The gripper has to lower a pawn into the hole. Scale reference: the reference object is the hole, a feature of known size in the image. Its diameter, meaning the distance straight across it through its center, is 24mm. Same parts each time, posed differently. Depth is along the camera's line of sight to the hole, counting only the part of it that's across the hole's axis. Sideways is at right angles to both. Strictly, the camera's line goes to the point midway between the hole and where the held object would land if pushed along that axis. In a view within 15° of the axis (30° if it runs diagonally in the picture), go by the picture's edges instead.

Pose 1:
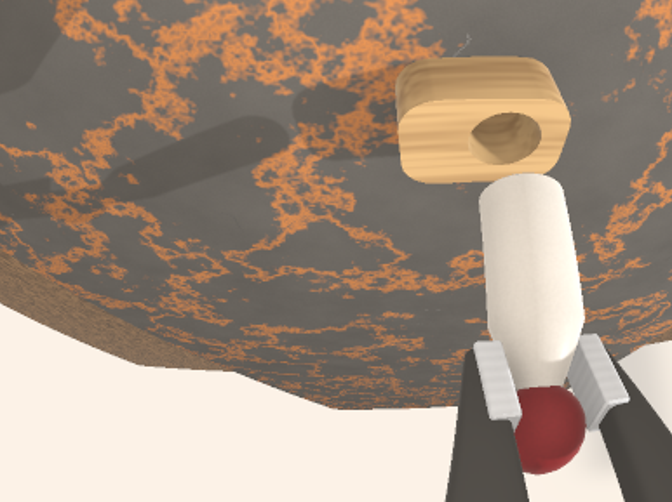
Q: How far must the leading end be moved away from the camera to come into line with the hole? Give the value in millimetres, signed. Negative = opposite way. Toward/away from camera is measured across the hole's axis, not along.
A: +6.1
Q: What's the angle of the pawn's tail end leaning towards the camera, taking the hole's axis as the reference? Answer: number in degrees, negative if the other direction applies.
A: -1.5
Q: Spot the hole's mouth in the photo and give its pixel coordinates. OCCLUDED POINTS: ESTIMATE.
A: (505, 140)
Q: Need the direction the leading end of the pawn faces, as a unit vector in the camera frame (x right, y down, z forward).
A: [0.06, -0.91, 0.42]

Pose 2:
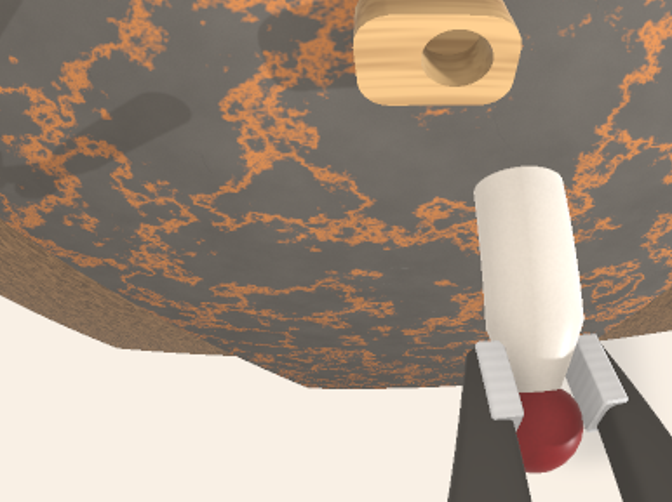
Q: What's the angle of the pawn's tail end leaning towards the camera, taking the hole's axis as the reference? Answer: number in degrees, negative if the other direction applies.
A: -8.8
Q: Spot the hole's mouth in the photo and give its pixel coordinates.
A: (457, 59)
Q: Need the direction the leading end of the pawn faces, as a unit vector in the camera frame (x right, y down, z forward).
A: [0.00, -0.96, 0.29]

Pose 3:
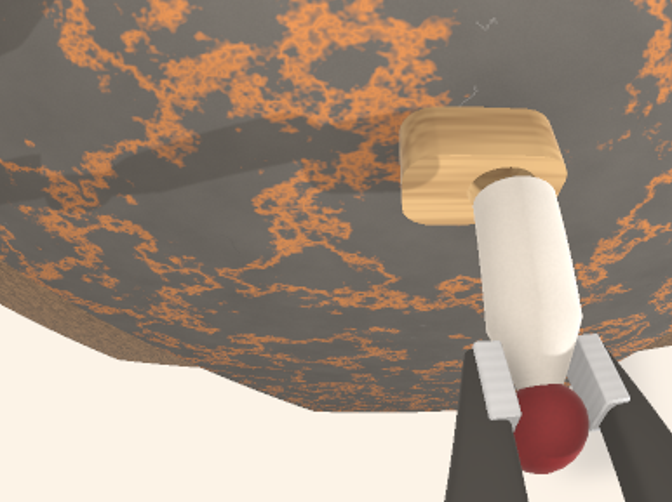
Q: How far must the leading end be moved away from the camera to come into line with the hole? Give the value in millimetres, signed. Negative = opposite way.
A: +17.9
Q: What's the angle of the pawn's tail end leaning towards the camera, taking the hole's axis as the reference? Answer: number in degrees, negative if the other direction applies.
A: +0.4
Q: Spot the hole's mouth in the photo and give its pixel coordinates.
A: (503, 190)
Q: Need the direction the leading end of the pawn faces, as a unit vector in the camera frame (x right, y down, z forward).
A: [0.04, -0.88, 0.47]

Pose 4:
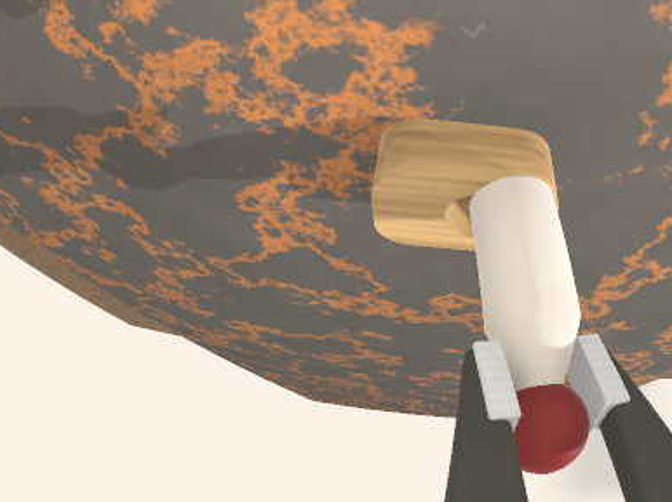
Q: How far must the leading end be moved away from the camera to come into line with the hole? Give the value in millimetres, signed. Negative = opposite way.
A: +11.1
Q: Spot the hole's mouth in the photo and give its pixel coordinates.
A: (484, 218)
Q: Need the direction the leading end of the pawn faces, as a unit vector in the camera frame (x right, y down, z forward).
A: [0.02, -0.89, 0.46]

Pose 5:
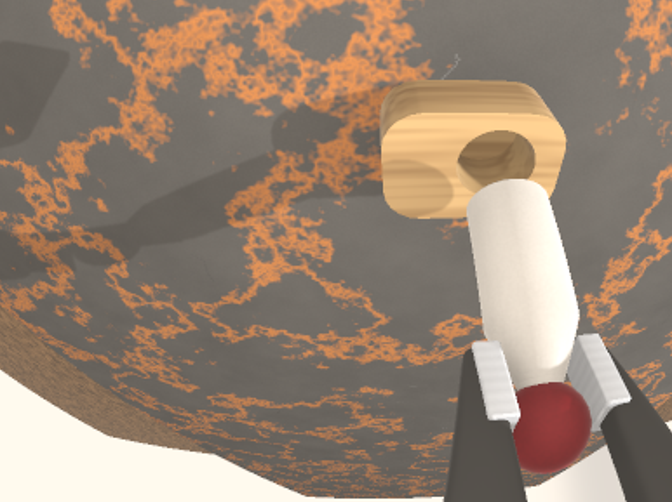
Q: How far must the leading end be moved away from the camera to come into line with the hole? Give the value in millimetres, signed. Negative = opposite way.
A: -2.9
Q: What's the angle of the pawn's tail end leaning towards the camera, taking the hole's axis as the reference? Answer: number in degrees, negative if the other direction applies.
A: -9.9
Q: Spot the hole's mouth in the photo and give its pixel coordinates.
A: (496, 165)
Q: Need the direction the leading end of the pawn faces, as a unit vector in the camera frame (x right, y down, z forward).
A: [0.01, -0.86, 0.51]

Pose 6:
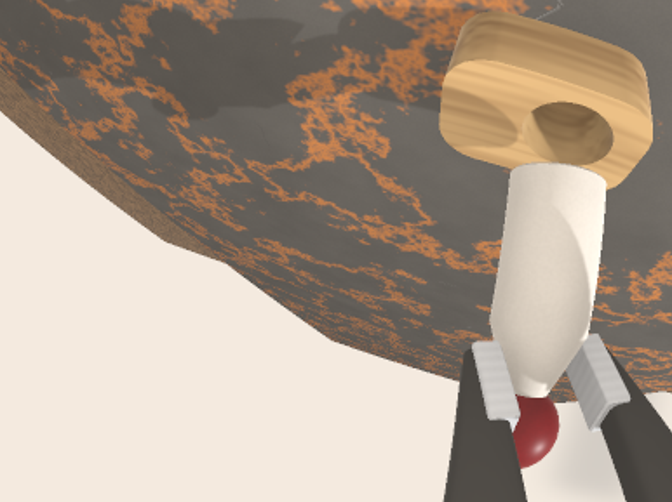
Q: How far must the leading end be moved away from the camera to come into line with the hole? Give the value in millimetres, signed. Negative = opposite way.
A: +1.6
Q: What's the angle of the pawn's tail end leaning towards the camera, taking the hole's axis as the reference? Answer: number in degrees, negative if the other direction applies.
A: -19.5
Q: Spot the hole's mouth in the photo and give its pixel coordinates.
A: (567, 136)
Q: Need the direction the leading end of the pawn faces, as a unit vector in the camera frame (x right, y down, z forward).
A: [0.17, -0.99, 0.03]

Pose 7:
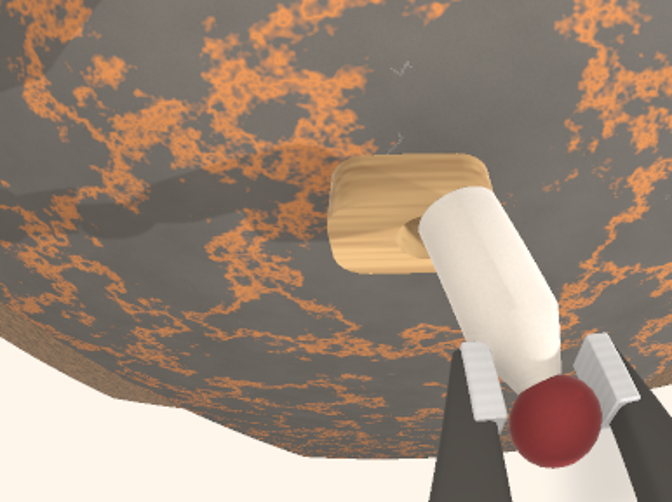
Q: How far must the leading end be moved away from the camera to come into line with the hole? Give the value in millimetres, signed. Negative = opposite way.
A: +19.6
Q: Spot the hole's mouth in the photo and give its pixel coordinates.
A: (433, 238)
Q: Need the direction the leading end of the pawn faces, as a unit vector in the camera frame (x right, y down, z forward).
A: [-0.26, -0.79, 0.56]
